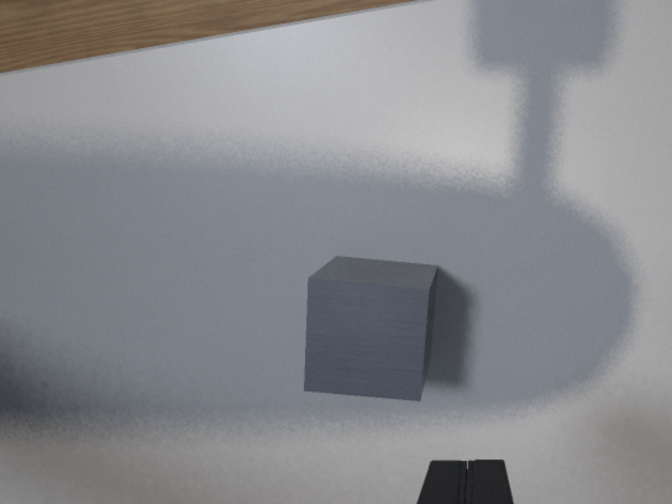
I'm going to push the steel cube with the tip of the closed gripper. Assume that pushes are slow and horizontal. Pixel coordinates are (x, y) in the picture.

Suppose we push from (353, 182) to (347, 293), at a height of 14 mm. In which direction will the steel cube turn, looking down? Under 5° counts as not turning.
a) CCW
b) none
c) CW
a
